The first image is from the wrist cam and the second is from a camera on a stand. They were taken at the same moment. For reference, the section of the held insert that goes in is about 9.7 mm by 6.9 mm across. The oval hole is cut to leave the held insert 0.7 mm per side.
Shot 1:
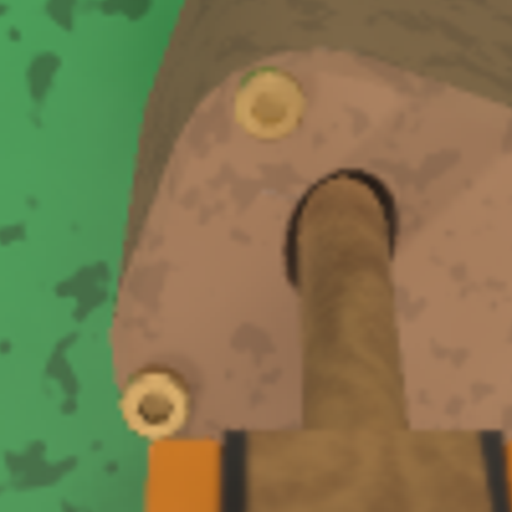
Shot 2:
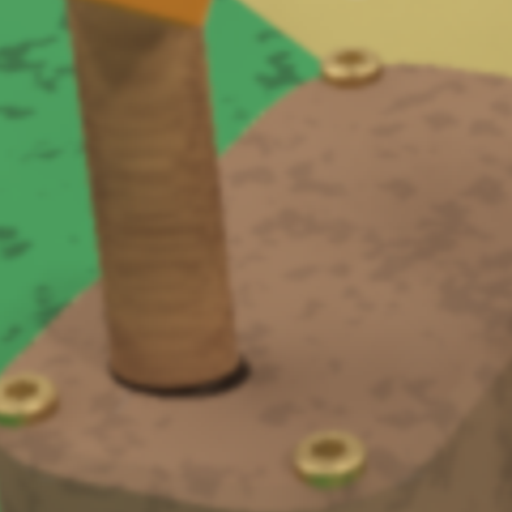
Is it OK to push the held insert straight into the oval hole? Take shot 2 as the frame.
Not yet. Twist the held insert 21 deg clockwise, as seen from its tail end. Then slide it straight in.
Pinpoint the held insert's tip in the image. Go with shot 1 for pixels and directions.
(342, 236)
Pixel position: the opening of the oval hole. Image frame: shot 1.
(340, 239)
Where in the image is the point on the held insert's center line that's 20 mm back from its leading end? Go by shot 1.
(351, 360)
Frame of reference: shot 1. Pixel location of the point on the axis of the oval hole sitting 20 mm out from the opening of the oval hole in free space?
(349, 363)
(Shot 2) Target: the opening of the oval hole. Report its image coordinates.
(179, 368)
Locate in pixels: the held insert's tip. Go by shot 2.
(175, 365)
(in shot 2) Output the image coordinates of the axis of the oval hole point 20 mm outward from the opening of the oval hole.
(152, 134)
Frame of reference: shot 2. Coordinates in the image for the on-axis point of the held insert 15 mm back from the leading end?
(155, 191)
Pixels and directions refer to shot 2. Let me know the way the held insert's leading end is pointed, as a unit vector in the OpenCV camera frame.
[0.04, 0.84, 0.54]
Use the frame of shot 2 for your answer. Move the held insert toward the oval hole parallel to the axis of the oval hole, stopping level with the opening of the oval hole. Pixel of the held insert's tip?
(175, 367)
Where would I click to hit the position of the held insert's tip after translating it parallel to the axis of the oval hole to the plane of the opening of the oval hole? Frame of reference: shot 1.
(342, 235)
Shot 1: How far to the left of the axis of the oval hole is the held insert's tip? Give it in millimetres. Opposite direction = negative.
-0.1
